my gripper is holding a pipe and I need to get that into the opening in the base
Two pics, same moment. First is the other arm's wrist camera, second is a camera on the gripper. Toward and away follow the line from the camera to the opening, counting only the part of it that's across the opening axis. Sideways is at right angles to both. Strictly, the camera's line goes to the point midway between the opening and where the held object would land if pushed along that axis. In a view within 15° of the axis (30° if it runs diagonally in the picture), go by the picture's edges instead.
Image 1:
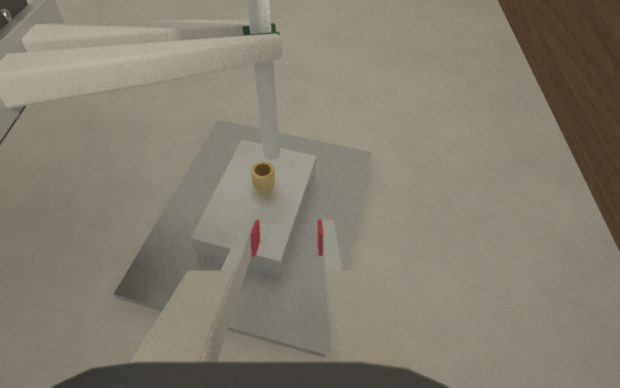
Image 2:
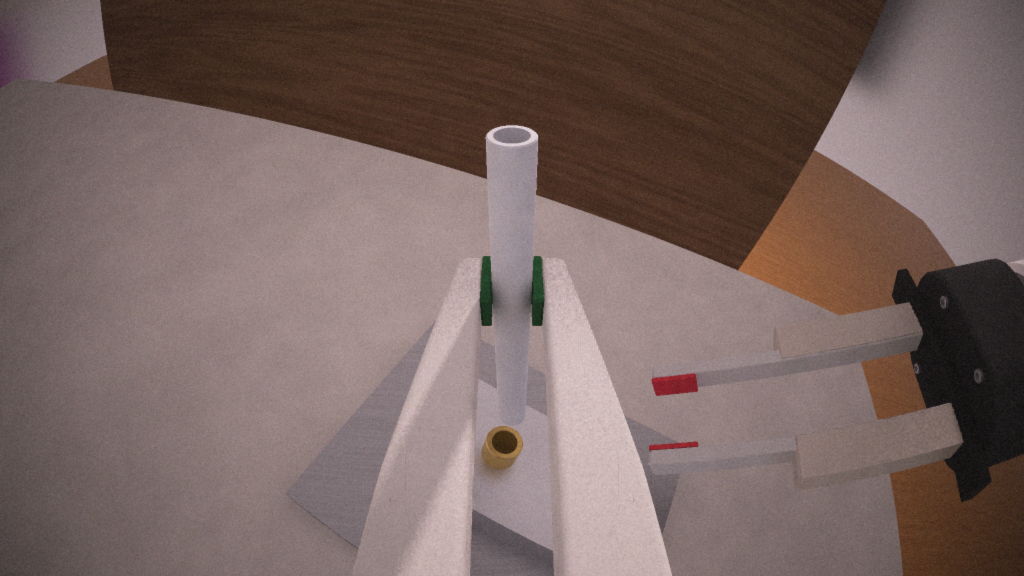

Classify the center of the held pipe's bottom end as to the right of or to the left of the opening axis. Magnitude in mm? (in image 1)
6 mm right

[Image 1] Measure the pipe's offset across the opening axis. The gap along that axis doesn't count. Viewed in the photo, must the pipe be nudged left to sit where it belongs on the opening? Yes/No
Yes
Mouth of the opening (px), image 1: (262, 169)
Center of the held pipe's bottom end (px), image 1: (271, 155)
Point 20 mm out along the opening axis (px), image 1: (260, 146)
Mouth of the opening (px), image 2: (504, 442)
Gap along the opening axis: 12 mm
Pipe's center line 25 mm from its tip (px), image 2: (511, 377)
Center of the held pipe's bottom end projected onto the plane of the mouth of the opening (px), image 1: (272, 168)
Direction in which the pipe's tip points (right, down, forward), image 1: [0.02, 0.74, 0.67]
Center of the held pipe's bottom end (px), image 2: (511, 414)
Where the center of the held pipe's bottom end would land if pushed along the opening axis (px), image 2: (505, 427)

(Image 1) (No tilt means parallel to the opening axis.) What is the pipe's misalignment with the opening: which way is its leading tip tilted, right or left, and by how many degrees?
Right, 2 degrees

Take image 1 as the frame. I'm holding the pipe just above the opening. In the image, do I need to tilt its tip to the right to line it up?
No
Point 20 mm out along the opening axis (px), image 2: (515, 418)
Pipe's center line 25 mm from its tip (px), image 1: (268, 116)

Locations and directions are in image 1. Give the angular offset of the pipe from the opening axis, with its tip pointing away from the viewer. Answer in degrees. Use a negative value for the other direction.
-12

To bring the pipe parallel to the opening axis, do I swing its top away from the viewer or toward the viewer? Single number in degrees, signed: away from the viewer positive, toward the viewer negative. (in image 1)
-12

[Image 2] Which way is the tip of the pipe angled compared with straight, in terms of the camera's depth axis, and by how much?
Away from the camera, 5°
